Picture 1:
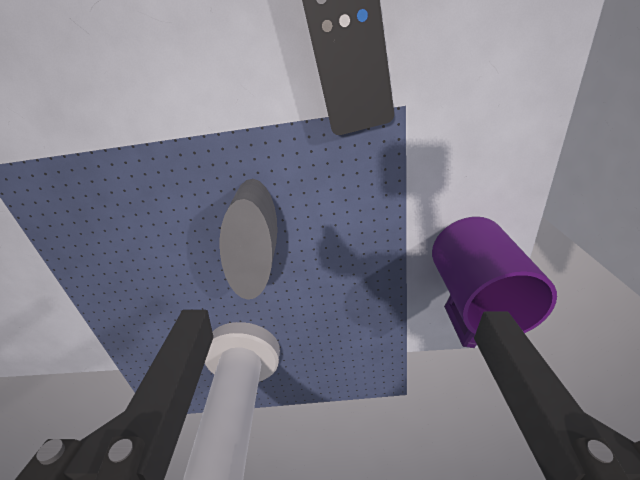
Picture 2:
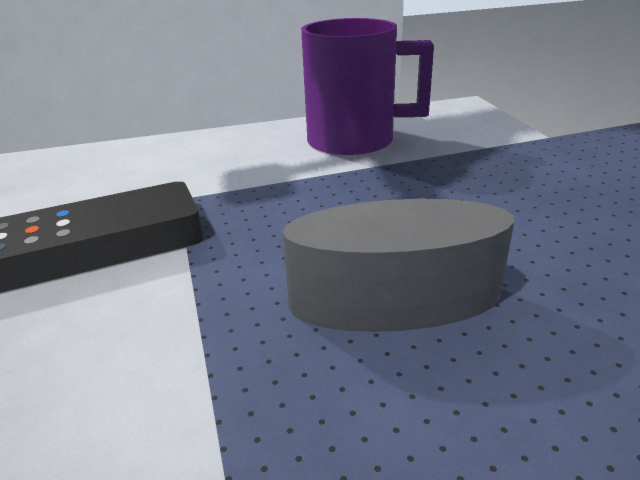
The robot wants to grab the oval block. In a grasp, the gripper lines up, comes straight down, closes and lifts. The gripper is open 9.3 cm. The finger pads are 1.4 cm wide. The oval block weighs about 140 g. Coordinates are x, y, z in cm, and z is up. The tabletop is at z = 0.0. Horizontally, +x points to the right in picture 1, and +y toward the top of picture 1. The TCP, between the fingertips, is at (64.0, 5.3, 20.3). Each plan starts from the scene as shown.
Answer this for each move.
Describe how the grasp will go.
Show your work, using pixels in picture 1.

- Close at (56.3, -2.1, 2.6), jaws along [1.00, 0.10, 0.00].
Open fingertips: (194, 244) and (294, 235)
Their height above the table: 2.6 cm
Way in: clear.
The fingers overlap it by 1.8 cm from their tips.
Width at the pads: 4.5 cm
Once gripped, the pads press on it about 5° from head-on.
Weight: about 140 g
Center of mass: (250, 240), 0.4 cm horizontally from the middle of where it's gripped
The pads can hold that.
Answer: It's held firmly, and lifts cleanly.

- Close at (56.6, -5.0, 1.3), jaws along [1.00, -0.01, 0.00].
Open fingertips: (205, 257) and (300, 258)
Their height above the table: 1.3 cm
Way in: clear.
The fingers overlap it by 3.0 cm from their tips.
Width at the pads: 4.1 cm
Once gripped, the pads press on it about 10° from head-on.
Weight: about 140 g
Center of mass: (250, 240), 2.5 cm horizontally from the middle of where it's gripped
The pads can hold that.
Answer: It's held firmly, and lifts cleanly.

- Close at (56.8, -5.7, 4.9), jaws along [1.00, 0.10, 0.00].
Open fingertips: (198, 291) and (300, 282)
Their height above the table: 4.9 cm
Way in: clear.
Between the pads: nothing. They close 0.6 cm short of it.
Answer: The fingers miss it, and close on air.

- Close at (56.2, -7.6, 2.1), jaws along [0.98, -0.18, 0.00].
Open fingertips: (202, 277) and (295, 290)
Their height above the table: 2.1 cm
Way in: clear.
The fingers overlap it by 2.3 cm from their tips.
They meet a corner or a slope.
That's too steep for friction to hold.
Answer: It slips out as the fingers close.

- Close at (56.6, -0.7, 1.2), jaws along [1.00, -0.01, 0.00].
Open fingertips: (198, 217) and (299, 218)
Their height above the table: 1.2 cm
Way in: clear.
The fingers overlap it by 3.2 cm from their tips.
Width at the pads: 4.3 cm
Once gripped, the pads press on it head-on.
Weight: about 140 g
Center of mass: (250, 240), 1.8 cm horizontally from the middle of where it's gripped
The pads can hold that.
Answer: It's held firmly, and lifts cleanly.

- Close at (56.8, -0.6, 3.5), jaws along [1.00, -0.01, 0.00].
Open fingertips: (191, 230) and (299, 230)
Their height above the table: 3.5 cm
Way in: clear.
The fingers overlap it by 0.9 cm from their tips.
Width at the pads: 4.3 cm
Once gripped, the pads press on it about 5° from head-on.
Weight: about 140 g
Center of mass: (250, 240), 1.8 cm horizontally from the middle of where it's gripped
The pads can hold that.
Answer: It's held firmly, and lifts cleanly.

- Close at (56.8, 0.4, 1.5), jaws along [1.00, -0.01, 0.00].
Open fingertips: (196, 209) and (300, 209)
Their height above the table: 1.5 cm
Way in: clear.
The fingers overlap it by 2.8 cm from their tips.
Width at the pads: 3.9 cm
Once gripped, the pads press on it about 10° from head-on.
Weight: about 140 g
Center of mass: (250, 240), 2.9 cm horizontally from the middle of where it's gripped
The pads can hold that.
Answer: It's held firmly, and lifts cleanly.

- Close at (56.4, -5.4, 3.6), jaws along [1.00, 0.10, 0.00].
Open fingertips: (198, 280) and (296, 272)
Their height above the table: 3.6 cm
Way in: clear.
The fingers overlap it by 0.7 cm from their tips.
Width at the pads: 3.9 cm
Once gripped, the pads press on it about 15° from head-on.
Weight: about 140 g
Center of mass: (250, 240), 2.9 cm horizontally from the middle of where it's gripped
The pads can hold that.
Answer: It's held firmly, and lifts cleanly.
